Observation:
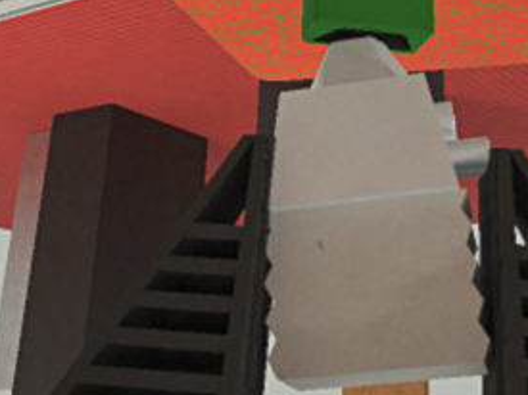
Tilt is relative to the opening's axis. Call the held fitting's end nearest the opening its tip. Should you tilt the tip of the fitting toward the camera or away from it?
toward
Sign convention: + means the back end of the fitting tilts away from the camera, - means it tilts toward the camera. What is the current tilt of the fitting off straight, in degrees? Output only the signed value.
-5
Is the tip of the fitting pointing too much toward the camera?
No
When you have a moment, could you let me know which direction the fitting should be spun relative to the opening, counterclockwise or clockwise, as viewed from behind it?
Clockwise
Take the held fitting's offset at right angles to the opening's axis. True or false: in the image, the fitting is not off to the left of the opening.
False
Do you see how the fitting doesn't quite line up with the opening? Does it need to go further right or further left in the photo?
It needs to go further right.
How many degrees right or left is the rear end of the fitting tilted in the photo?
5° right.
